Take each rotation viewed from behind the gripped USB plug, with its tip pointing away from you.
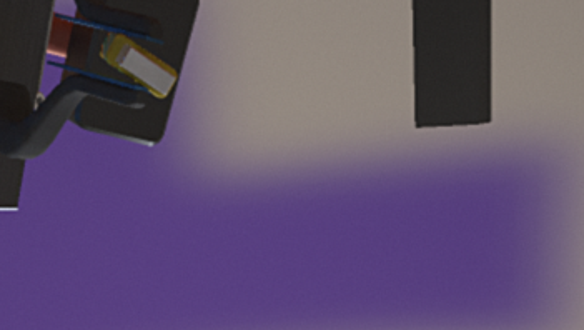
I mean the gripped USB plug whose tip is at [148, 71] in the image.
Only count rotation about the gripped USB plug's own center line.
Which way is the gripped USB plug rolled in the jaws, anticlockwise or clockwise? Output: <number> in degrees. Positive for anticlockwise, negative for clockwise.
19
